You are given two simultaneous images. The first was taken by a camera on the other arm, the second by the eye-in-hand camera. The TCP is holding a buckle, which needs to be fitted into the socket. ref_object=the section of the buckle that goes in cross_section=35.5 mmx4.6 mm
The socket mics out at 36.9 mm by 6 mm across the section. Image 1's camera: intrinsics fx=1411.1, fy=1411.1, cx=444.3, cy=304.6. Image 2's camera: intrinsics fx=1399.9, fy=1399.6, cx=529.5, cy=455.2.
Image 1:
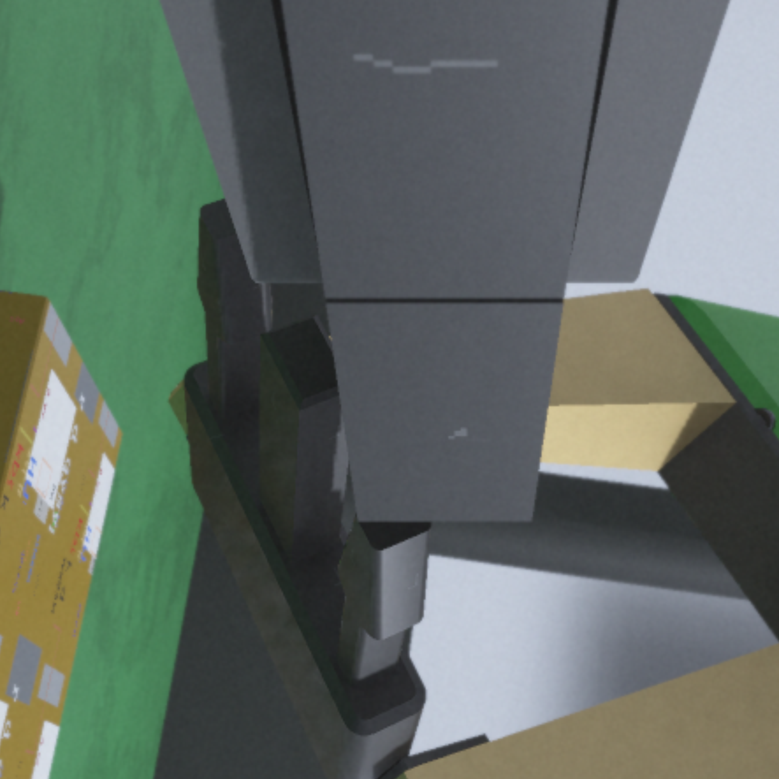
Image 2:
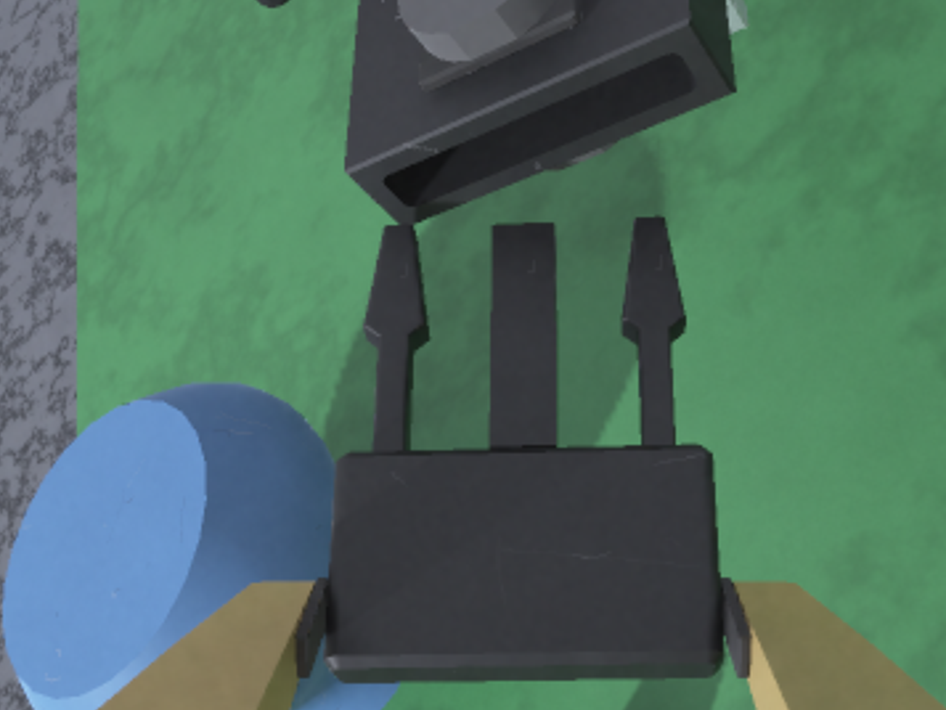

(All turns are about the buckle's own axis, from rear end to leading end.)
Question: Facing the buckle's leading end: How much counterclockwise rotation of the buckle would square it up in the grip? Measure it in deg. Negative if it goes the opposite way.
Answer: 3
